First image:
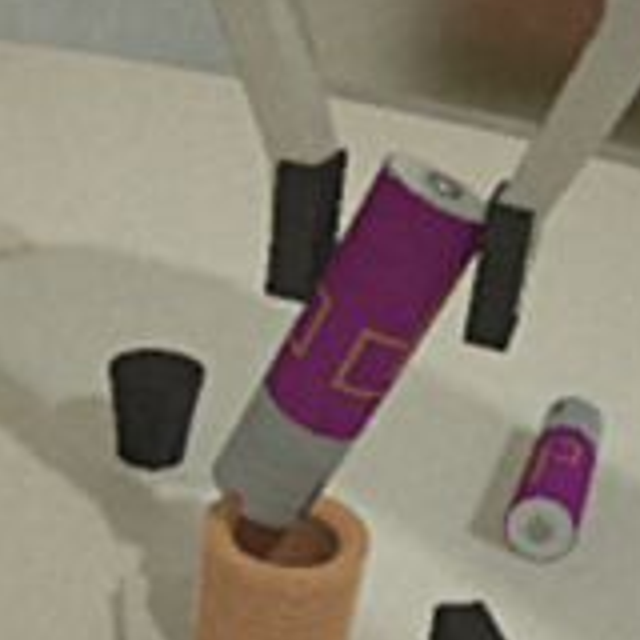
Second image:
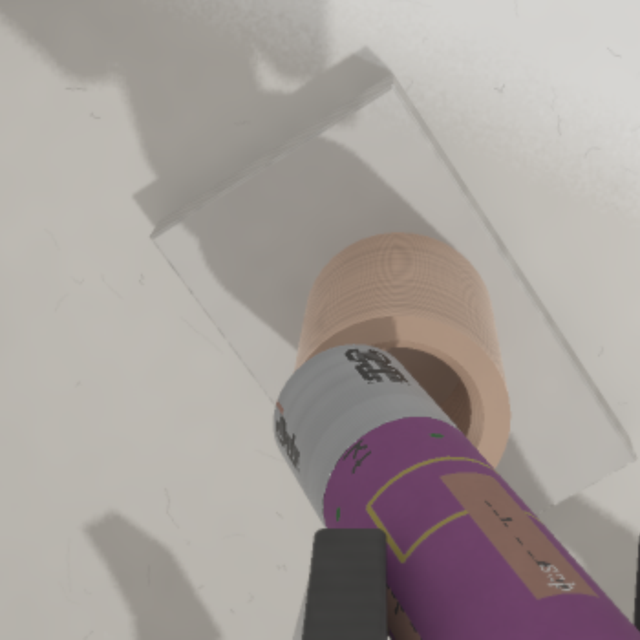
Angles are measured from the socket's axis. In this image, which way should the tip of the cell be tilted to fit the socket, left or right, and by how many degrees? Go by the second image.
Right, 20.8 degrees
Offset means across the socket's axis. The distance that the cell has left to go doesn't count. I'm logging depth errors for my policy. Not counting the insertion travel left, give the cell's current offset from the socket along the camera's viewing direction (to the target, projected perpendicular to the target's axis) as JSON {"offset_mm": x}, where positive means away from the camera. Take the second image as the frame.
{"offset_mm": -3.3}
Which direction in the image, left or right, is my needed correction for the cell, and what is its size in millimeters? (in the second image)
Right, 7.9 mm
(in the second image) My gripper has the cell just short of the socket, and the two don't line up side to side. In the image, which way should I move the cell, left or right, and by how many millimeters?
Right, 7.9 mm
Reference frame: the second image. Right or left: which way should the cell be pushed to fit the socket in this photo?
It should be pushed to the right.
